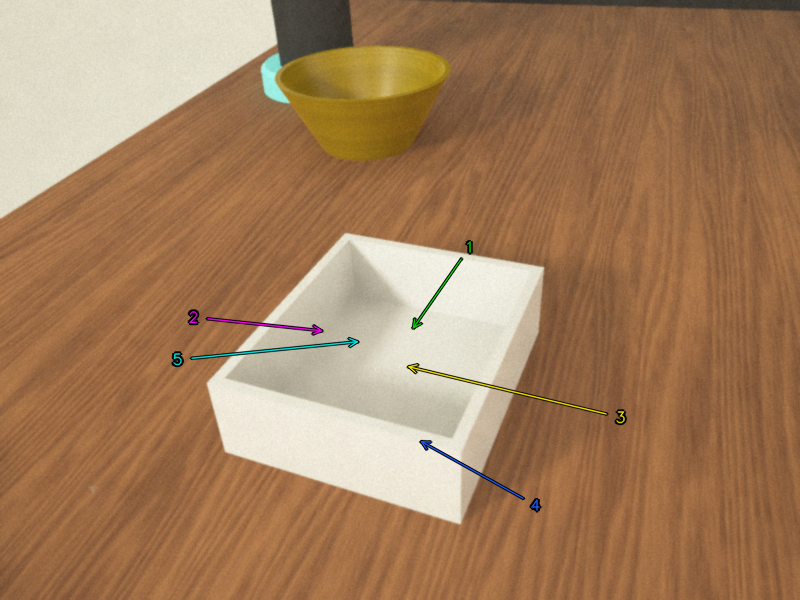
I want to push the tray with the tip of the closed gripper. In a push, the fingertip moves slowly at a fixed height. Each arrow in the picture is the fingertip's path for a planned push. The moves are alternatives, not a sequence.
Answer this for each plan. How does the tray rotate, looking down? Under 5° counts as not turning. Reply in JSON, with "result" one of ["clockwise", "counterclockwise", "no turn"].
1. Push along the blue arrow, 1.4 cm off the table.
{"result": "clockwise"}
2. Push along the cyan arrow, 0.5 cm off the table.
{"result": "clockwise"}
